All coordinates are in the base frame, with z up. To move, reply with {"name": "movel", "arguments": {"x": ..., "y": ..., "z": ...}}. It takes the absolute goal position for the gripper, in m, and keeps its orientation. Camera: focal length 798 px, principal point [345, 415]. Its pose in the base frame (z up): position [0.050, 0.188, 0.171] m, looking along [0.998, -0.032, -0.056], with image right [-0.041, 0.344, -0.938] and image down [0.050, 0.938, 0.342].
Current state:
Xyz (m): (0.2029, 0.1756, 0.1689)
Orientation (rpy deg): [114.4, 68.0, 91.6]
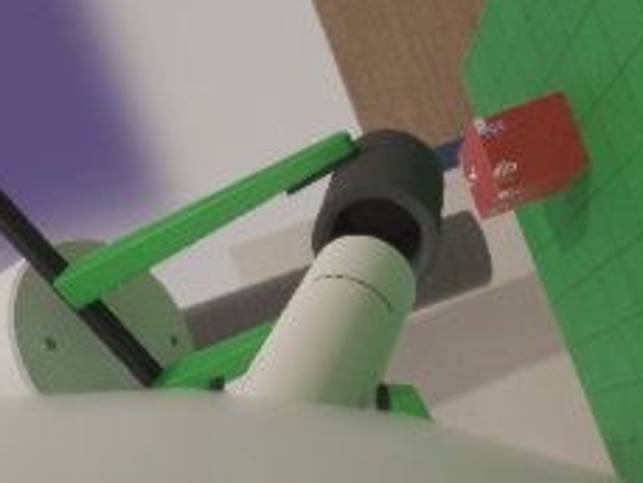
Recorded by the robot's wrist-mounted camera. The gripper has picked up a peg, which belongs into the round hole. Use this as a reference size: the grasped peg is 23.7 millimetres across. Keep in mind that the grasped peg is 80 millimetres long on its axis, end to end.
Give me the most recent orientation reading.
[114.4, 68.0, 91.6]

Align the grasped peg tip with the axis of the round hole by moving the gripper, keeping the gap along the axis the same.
{"name": "movel", "arguments": {"x": 0.2060, "y": 0.1789, "z": 0.1701}}
